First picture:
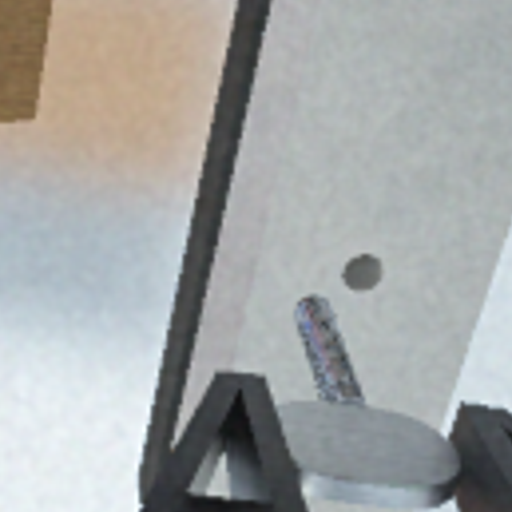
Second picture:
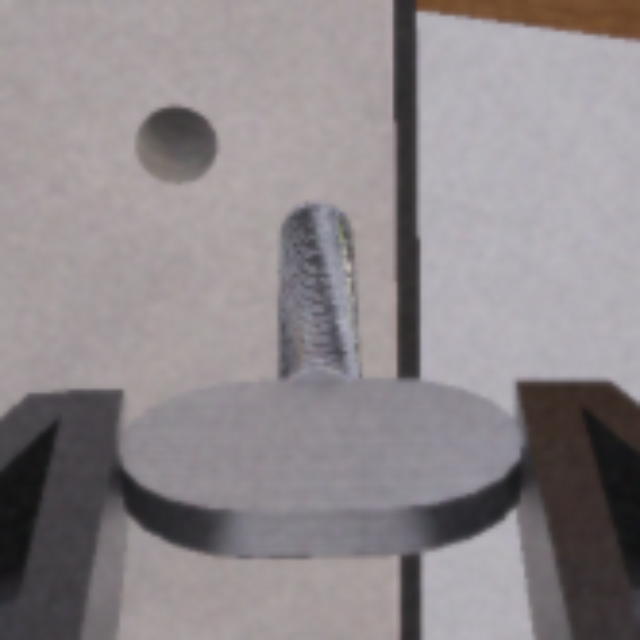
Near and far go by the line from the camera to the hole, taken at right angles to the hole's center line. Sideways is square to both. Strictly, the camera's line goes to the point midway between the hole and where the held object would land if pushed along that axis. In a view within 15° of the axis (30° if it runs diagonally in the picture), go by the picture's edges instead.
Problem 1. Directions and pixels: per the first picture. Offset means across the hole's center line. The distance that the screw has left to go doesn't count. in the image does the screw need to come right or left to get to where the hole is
right

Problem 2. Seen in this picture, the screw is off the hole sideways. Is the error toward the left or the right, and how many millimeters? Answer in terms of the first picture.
Toward the left, 6.5 mm

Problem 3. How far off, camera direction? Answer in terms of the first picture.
5.4 mm too close to the camera.

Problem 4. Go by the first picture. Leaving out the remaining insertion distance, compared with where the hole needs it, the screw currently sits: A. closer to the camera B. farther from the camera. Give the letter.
A

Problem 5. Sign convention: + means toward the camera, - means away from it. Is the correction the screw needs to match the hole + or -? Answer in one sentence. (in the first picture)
The correction is -.

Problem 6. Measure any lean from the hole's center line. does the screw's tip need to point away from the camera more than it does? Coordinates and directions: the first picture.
no

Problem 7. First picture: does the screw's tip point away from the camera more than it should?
yes

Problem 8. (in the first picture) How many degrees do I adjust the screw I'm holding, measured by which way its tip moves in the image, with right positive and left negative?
-2°

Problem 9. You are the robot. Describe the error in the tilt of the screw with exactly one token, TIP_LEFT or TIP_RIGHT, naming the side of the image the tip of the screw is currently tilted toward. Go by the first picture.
TIP_RIGHT
